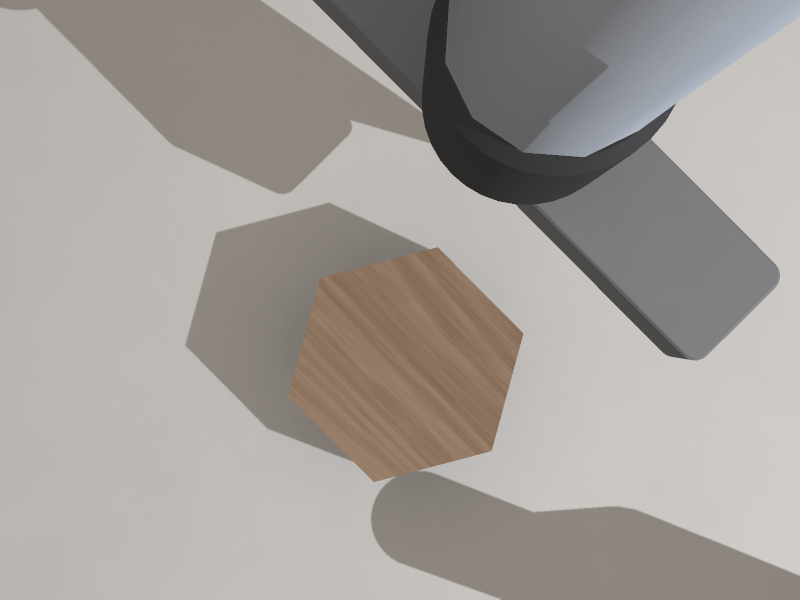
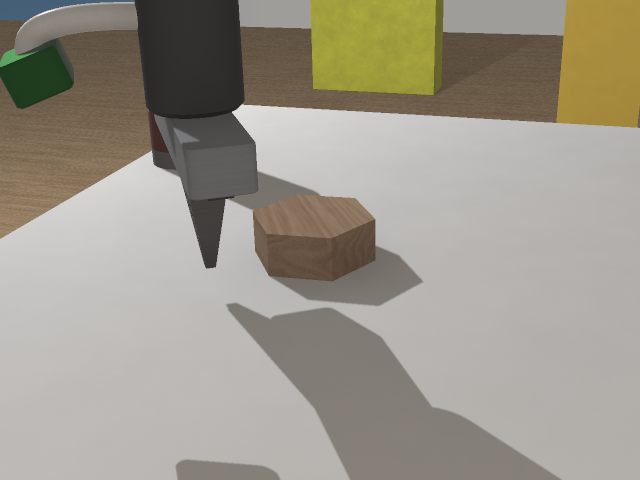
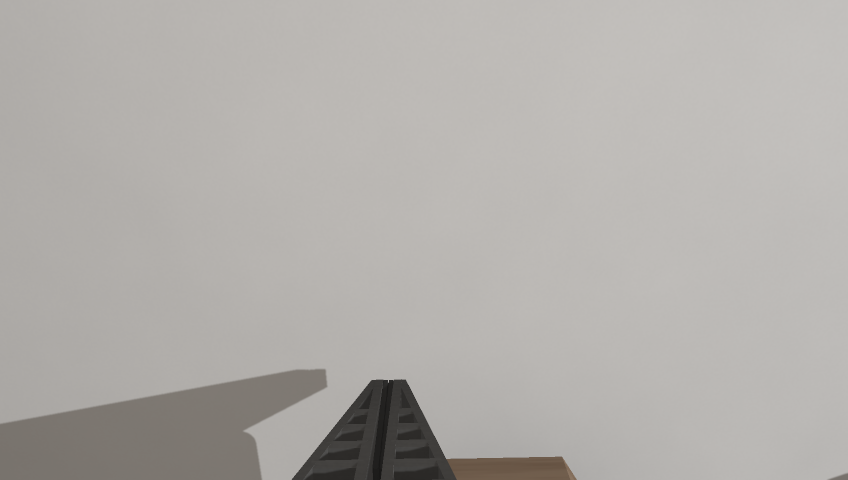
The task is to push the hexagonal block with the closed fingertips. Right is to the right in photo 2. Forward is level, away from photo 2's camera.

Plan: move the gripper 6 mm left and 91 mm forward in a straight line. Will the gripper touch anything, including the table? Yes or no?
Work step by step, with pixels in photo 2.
Path of the gripper's tip: (209, 265) to (216, 210)
Height above the table: 17 mm to 17 mm
Nothing is in the way.
Answer: No
